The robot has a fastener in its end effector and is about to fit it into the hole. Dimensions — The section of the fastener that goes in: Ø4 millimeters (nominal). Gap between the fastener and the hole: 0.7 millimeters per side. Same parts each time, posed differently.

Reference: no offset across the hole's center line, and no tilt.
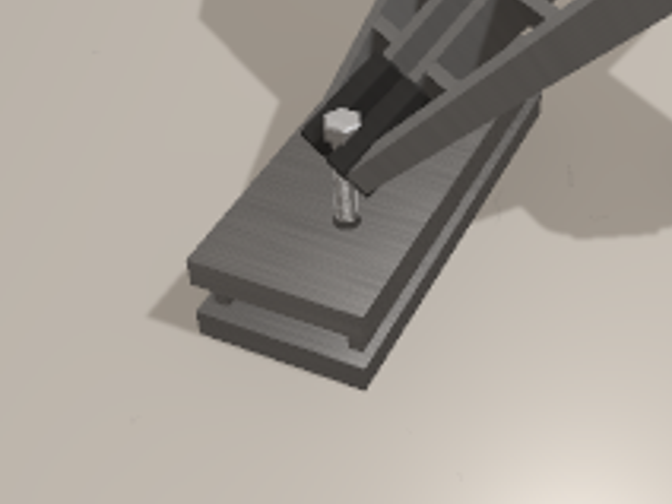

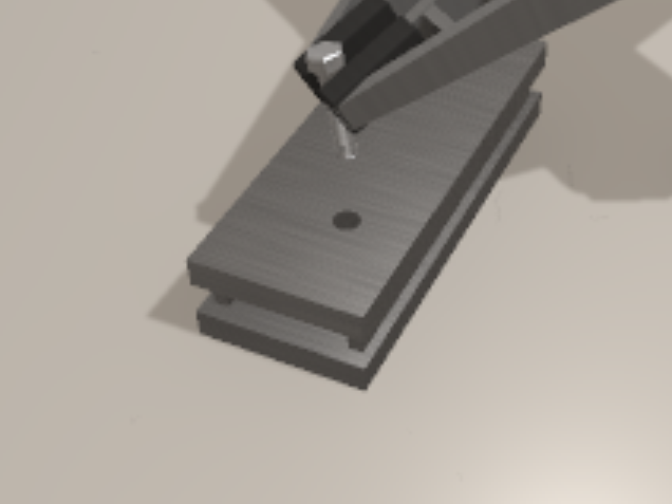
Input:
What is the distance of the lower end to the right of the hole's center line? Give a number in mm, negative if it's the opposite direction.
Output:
0.8
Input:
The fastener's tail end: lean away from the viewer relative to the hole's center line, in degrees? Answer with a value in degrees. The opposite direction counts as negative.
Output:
5
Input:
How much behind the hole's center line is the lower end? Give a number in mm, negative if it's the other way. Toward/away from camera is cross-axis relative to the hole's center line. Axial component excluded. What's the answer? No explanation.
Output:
10.1

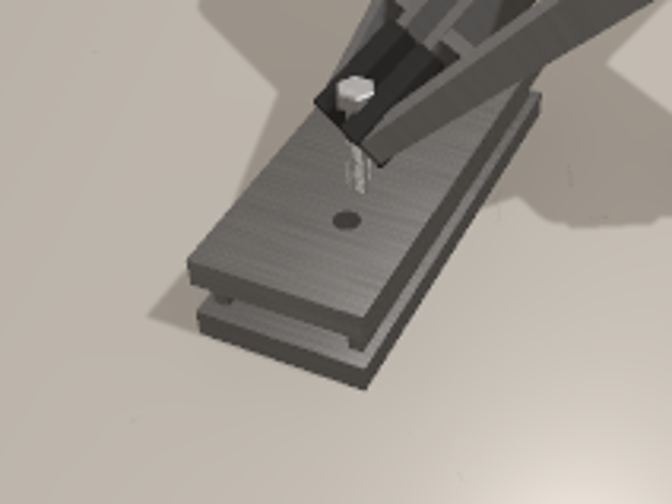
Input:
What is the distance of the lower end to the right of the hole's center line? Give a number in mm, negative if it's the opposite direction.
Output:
2.5
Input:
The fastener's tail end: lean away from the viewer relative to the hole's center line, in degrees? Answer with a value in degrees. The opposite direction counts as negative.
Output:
0
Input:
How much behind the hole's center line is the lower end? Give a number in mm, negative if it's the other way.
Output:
1.4

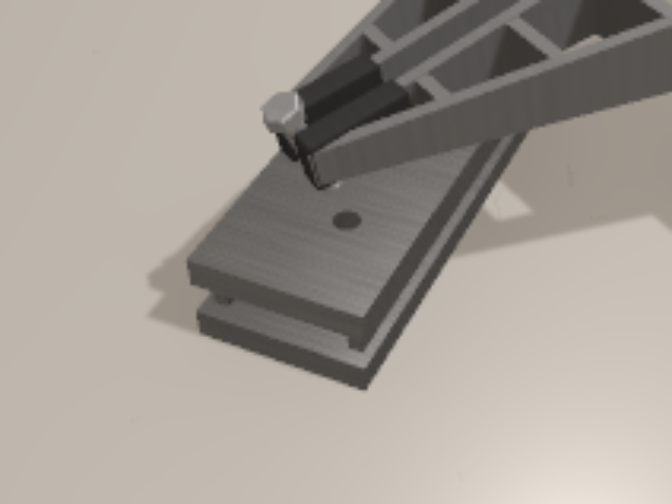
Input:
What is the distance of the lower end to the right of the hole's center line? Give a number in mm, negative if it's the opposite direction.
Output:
-2.1
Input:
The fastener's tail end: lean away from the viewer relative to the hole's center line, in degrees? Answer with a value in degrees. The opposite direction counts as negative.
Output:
-12
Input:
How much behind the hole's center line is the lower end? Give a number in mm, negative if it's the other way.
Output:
-3.5

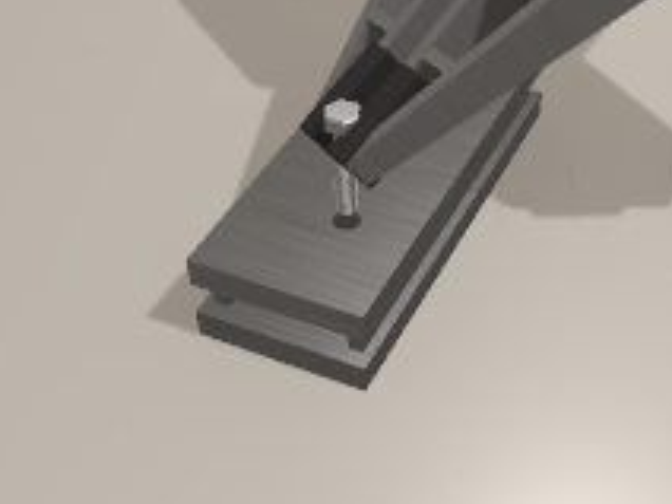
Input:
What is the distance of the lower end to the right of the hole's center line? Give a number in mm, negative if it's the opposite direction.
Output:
0.1
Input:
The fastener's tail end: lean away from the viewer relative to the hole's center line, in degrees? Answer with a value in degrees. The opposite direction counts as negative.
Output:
0
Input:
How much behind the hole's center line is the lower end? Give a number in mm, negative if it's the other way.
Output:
0.1

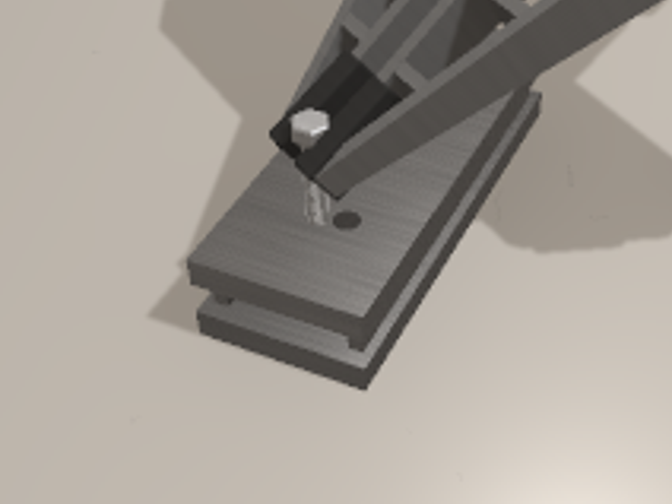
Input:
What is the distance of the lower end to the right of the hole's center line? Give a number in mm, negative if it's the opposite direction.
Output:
-5.1
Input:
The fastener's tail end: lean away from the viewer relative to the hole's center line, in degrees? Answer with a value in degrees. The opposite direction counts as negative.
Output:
-1
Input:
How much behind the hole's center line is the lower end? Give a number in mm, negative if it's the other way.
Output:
-3.7

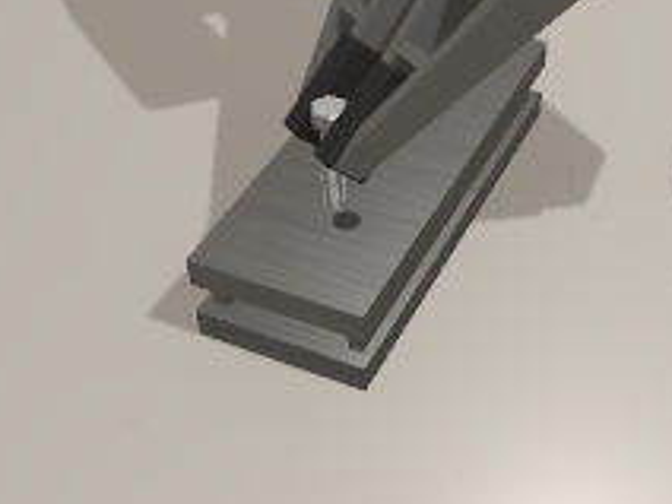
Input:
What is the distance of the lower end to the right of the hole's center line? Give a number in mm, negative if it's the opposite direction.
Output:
-2.0
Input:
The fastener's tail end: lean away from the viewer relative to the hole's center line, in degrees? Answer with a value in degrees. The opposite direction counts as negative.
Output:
0
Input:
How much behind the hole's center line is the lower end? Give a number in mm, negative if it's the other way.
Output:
3.6

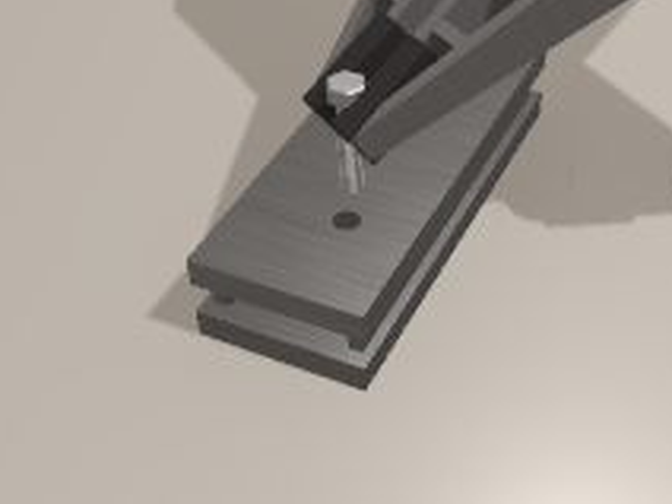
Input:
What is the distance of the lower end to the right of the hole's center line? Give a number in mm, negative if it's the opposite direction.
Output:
1.2
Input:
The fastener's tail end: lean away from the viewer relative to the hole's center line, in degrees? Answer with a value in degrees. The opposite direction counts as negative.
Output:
1
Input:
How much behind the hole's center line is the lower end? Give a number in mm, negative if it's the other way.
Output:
-2.7
